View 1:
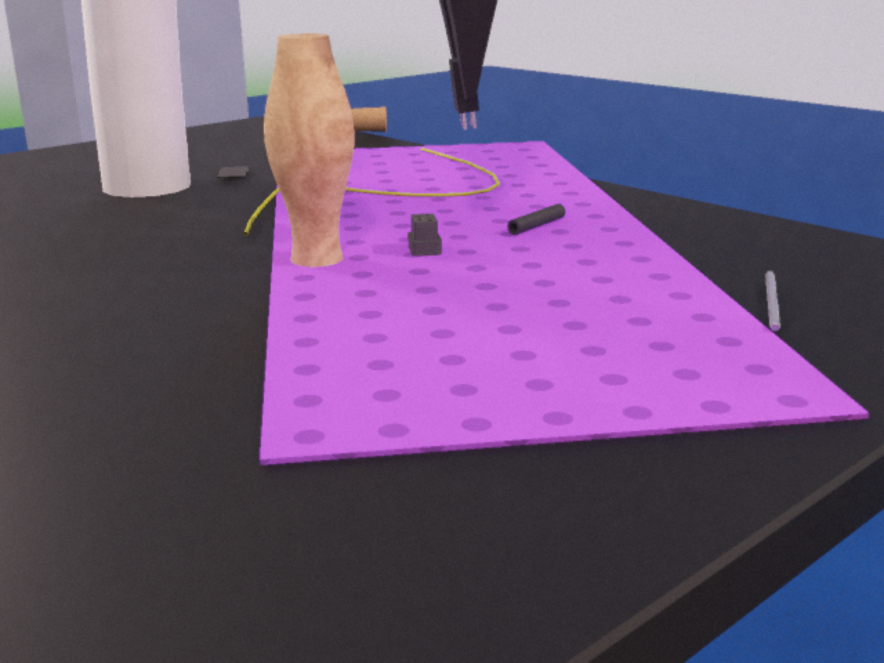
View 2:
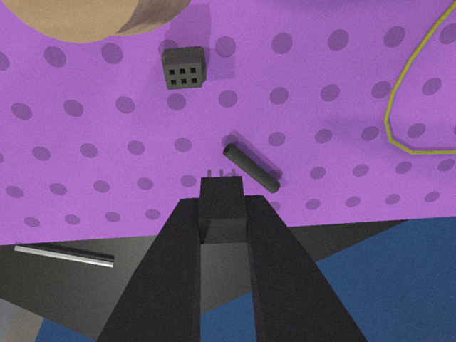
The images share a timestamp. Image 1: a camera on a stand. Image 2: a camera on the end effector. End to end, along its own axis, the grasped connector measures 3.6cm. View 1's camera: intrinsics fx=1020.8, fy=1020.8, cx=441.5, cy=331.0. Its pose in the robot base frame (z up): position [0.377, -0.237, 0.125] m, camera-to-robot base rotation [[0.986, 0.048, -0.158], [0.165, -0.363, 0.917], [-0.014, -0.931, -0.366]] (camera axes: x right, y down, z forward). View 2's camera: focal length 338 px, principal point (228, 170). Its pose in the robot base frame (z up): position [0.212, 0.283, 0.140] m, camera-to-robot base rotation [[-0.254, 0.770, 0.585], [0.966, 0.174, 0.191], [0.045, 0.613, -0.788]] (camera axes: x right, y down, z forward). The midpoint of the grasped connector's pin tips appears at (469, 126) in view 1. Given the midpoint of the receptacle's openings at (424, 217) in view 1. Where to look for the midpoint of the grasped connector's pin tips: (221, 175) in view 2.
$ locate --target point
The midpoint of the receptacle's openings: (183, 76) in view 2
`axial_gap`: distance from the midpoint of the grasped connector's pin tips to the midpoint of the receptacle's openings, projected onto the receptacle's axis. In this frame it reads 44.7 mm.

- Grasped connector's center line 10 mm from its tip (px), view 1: (466, 108)
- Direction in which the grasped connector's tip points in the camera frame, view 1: [0.13, 0.91, 0.39]
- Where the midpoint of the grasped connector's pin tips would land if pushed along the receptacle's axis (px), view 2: (219, 123)
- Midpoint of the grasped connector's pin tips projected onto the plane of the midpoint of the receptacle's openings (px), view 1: (469, 208)
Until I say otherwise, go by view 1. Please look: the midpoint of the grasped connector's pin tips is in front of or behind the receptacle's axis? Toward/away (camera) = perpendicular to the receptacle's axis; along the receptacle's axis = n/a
Behind
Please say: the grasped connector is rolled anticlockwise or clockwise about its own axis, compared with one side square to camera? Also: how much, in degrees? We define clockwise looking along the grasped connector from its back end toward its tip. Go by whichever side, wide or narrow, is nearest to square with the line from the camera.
Unclear from this view: probably between 1 degree clockwise and 29 degrees anticlockwise. A closer look or another angle would help.
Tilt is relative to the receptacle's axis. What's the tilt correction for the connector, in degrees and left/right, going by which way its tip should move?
7° left
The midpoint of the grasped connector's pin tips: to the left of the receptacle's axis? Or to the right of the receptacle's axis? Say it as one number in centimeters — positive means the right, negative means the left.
2.5
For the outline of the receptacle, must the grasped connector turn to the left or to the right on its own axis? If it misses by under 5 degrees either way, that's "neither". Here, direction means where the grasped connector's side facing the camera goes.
neither
